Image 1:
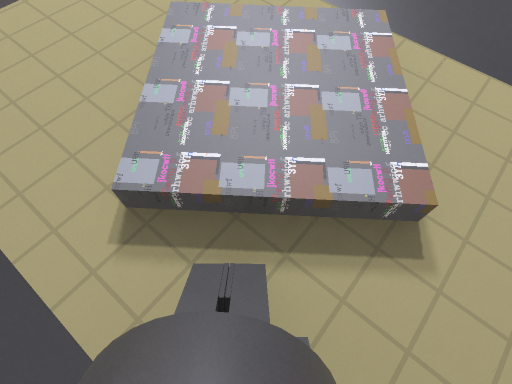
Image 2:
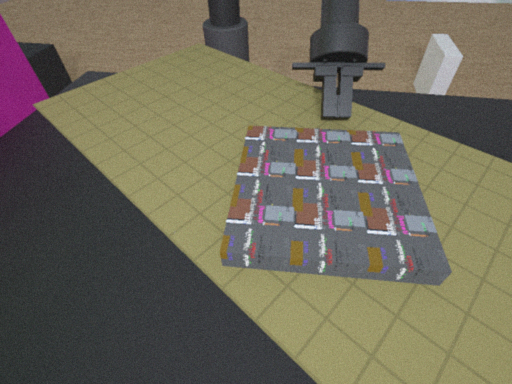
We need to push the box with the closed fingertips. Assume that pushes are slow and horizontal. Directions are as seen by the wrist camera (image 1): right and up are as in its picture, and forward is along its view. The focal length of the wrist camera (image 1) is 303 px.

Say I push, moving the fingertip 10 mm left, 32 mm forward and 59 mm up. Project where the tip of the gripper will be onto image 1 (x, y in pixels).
(216, 161)

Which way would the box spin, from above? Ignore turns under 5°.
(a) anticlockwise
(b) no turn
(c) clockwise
c
